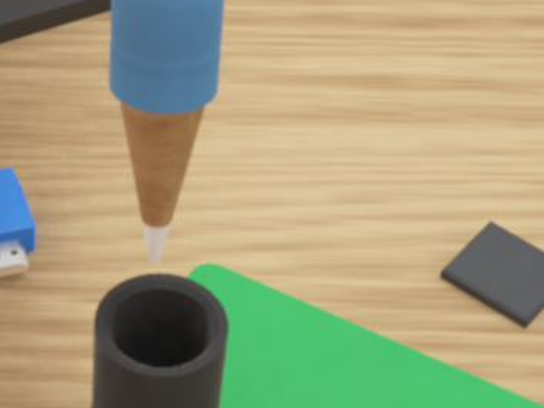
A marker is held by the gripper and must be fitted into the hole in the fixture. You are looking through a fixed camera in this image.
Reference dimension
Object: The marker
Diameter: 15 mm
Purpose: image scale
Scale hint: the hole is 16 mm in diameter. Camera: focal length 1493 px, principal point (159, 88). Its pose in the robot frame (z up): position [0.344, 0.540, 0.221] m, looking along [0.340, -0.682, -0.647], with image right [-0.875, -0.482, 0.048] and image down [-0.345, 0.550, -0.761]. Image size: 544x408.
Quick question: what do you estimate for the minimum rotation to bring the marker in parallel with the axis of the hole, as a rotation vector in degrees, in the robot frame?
[-8, -5, 0]
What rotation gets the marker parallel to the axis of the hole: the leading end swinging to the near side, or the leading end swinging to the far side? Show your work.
If it were straight, the marker would be seen about 43° from end-on
It's seen about 53° from end-on
Its tail end leans 53 - 43 = 10° to the far side, so its leading end points to the near side
Answer: Far side
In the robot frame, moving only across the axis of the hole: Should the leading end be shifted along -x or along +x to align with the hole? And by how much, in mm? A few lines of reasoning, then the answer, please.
Move right ≈ 1.7 mm, along [-0.90, -0.44, 0.00]
Move to the far side ≈ 1.9 mm, along [0.44, -0.90, 0.00]
x: 1.7 × -0.9 + 1.9 × 0.44 = -0.7 mm
Answer: -x, 0.7 mm
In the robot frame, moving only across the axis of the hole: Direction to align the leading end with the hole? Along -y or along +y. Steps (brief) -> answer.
Move right ≈ 1.7 mm, along [-0.90, -0.44, 0.00]
Move to the far side ≈ 1.9 mm, along [0.44, -0.90, 0.00]
y: 1.7 × -0.44 + 1.9 × -0.9 = -2.5 mm
Answer: -y
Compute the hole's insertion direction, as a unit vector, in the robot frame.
[0.00, 0.00, -1.00]
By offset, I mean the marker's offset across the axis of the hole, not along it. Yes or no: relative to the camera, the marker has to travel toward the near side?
No
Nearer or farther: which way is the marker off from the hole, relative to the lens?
Nearer
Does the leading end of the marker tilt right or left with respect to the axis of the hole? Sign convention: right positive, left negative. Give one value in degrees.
1
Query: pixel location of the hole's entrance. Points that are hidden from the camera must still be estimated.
(161, 323)
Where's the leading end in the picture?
(154, 260)
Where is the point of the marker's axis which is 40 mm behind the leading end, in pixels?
(166, 20)
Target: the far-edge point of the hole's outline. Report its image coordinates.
(164, 284)
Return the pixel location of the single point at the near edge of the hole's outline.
(158, 363)
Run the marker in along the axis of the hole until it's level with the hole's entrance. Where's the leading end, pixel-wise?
(149, 331)
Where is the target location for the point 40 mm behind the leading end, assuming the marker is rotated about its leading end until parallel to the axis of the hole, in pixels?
(168, 48)
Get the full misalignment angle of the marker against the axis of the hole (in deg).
10 degrees
